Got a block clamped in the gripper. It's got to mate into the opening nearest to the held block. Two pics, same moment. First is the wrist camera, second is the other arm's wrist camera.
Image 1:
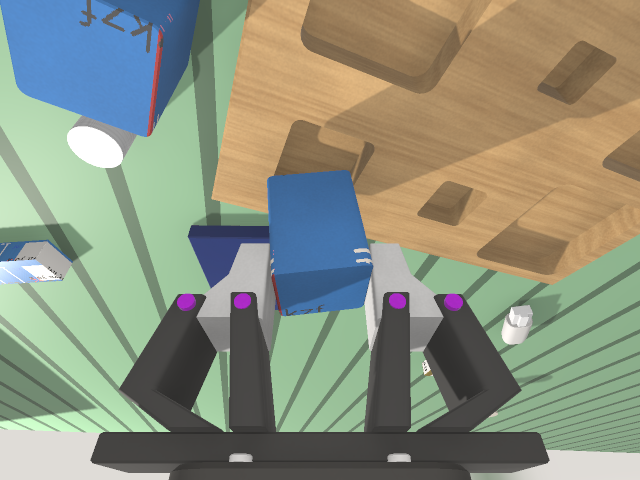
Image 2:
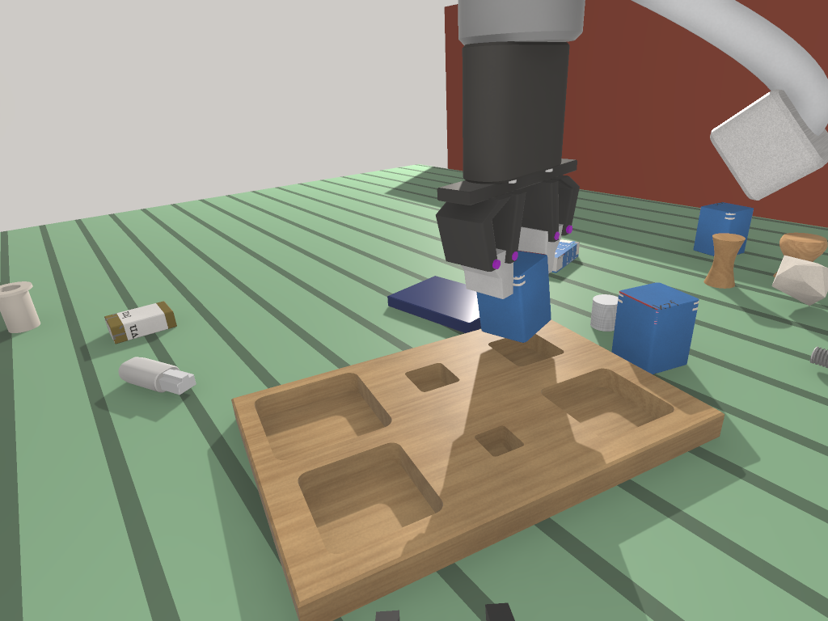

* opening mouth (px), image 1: (321, 165)
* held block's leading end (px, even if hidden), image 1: (309, 200)
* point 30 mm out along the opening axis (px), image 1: (321, 223)
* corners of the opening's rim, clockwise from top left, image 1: (294, 117), (378, 145), (342, 203), (270, 183)
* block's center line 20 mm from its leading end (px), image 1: (315, 242)
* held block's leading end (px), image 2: (516, 325)
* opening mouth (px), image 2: (525, 347)
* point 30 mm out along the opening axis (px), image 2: (527, 299)
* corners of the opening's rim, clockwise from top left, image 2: (486, 343), (530, 330), (566, 352), (519, 367)
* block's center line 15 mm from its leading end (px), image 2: (514, 302)
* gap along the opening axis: 10 mm
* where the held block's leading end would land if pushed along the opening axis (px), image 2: (515, 340)
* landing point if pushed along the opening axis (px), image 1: (310, 183)

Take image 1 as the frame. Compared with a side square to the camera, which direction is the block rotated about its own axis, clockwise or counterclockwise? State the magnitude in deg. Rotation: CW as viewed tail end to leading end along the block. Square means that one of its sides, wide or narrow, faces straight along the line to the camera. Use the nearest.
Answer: 4.2° clockwise

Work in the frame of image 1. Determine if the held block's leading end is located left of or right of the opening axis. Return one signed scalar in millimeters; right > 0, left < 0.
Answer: -4

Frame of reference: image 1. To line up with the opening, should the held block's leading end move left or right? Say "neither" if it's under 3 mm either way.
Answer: right

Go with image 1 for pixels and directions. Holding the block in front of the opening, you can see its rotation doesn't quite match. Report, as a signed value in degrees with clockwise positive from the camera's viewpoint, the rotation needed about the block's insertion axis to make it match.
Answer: +20.7 degrees

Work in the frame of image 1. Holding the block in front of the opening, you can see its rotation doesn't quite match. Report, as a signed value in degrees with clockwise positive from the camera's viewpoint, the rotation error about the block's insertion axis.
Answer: -20.7 degrees

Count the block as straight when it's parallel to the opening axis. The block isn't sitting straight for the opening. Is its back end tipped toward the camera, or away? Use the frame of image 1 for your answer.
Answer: Away

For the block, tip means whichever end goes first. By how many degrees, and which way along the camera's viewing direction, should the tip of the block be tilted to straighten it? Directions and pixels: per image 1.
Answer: 2.9° away from the camera

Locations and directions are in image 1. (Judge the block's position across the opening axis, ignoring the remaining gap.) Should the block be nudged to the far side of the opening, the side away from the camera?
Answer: No

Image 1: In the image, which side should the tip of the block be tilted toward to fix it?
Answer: Right

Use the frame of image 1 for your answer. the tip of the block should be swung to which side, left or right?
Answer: right

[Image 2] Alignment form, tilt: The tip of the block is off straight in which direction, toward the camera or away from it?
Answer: The tip is off straight by 4.5° away from the camera.

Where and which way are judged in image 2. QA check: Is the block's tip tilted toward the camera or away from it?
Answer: The tip is tilted 4.5° away from the camera.

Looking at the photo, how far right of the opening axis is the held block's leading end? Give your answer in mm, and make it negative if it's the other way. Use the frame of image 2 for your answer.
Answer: -6
